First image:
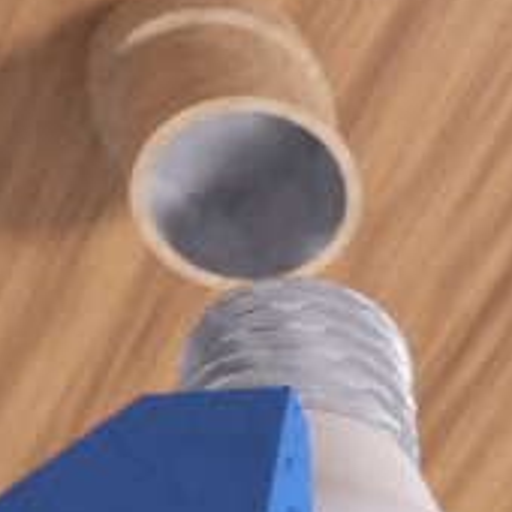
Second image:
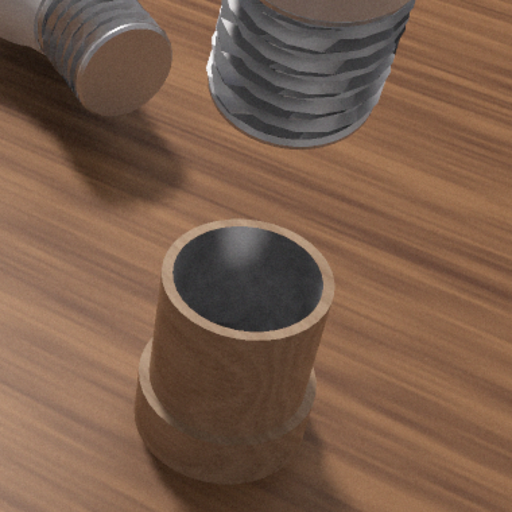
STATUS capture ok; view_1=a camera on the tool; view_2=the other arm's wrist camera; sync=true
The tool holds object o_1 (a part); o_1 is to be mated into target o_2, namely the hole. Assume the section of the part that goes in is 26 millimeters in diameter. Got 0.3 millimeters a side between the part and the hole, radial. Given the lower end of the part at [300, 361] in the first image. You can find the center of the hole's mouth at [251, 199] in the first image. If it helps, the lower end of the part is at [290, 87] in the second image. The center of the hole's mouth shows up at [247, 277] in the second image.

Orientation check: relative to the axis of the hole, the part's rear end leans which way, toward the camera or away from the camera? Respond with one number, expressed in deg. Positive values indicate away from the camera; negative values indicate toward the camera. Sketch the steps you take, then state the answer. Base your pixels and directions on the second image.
If it were straight, the part would be seen about 55° from end-on
It's seen about 44° from end-on
Its rear end leans 55 - 44 = 11° toward the camera, so its leading end points away from the camera
=> -11
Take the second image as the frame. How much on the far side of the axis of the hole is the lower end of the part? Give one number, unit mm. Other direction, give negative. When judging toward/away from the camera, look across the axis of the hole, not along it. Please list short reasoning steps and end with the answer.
The second image: leading end at [290, 87], hole at [247, 277]
The first image: leading end at [300, 361], hole at [251, 199]
Let g be the gap along the axis, d the offset away from the second image's camera, and s the offset to the right in the second image
s ≈ 0.5 mm
In the second image it looks 28.9 mm out along the axis: 0.72 g + 0.69 d = 28.9
In the first image it looks -1.2 mm across the axis (right is positive): 0.92 d - 0.39 s = -1.2
Solving: g = 41.2 mm, d = -1.1 mm
=> -1.1
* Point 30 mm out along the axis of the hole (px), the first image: [292, 310]
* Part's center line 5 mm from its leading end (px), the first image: [299, 386]
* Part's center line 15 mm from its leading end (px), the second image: [312, 11]
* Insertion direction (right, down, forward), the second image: [0.01, 0.63, 0.78]
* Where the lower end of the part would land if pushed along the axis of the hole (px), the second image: [249, 281]
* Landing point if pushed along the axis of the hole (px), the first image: [242, 201]
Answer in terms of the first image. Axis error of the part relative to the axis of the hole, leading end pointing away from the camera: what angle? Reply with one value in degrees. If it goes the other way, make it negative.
2
